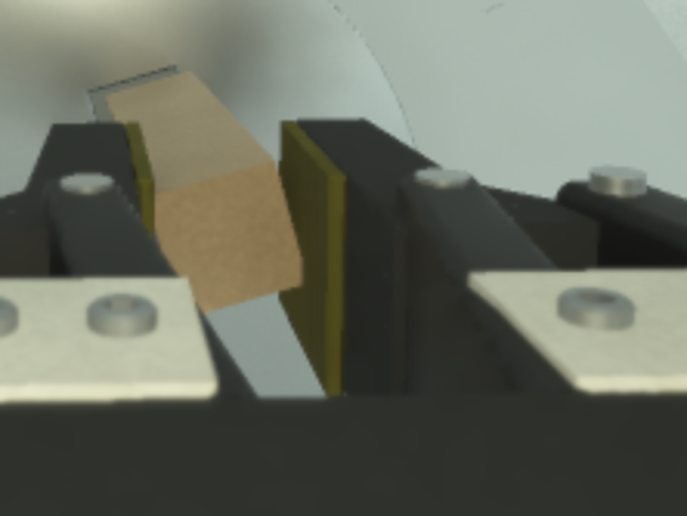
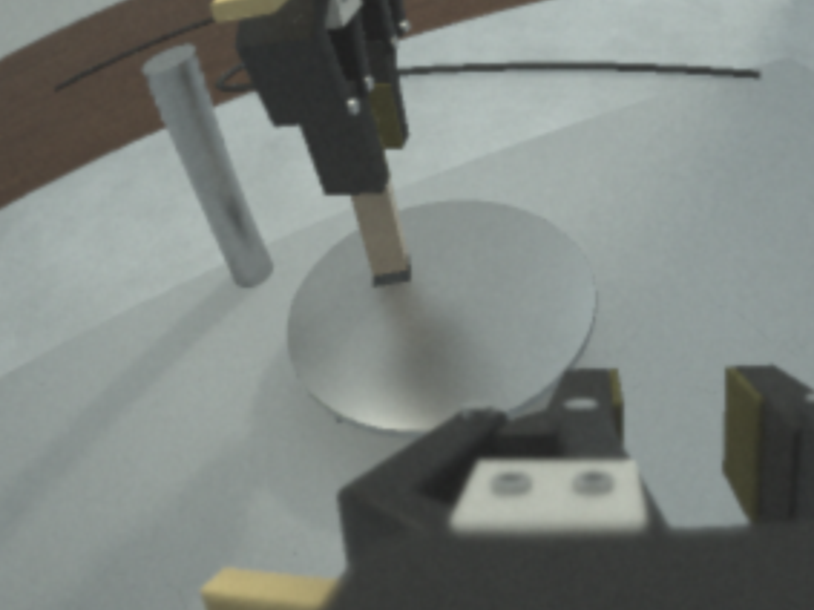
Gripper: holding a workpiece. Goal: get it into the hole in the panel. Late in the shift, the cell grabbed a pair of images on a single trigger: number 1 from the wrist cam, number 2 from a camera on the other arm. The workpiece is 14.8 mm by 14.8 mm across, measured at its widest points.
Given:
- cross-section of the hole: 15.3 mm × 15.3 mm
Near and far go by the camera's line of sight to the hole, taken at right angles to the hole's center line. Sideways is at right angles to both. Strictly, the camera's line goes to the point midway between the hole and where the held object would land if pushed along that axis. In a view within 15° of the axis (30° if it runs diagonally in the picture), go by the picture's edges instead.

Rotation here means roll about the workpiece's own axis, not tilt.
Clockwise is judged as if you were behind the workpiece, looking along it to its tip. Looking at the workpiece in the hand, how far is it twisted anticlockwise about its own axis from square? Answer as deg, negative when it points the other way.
15
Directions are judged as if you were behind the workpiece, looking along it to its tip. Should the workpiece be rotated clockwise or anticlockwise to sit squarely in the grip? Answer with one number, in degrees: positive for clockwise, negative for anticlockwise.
15
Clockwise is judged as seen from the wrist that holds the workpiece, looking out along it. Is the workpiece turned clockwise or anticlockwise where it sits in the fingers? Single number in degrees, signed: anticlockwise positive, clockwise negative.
15
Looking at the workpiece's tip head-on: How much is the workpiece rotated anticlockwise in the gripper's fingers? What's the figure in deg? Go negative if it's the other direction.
-15
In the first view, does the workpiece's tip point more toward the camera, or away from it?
away
